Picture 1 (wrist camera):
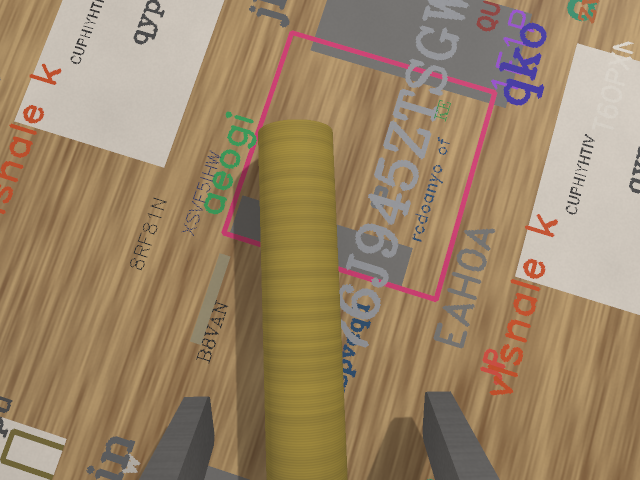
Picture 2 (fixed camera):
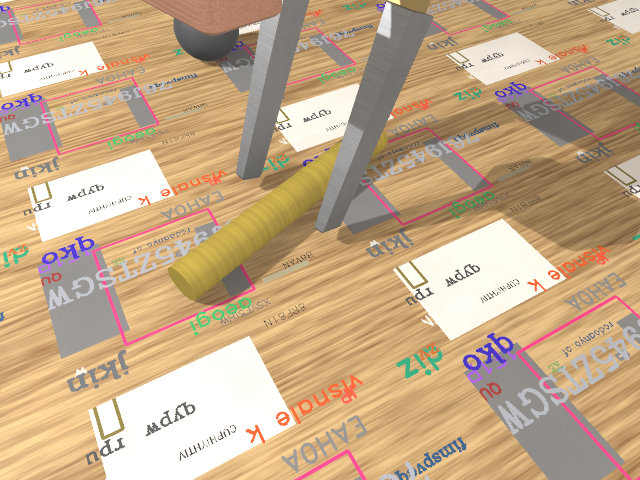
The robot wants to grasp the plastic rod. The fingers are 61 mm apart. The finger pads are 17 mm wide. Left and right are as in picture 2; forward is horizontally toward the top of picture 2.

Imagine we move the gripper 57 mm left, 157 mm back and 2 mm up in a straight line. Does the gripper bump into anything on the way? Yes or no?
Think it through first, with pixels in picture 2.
Path of the gripper's tip: (285, 201) to (132, 465)
Height above the table: 8 mm to 11 mm
After 63 mm, a finger hits the plastic rod at (218, 235).
Answer: Yes
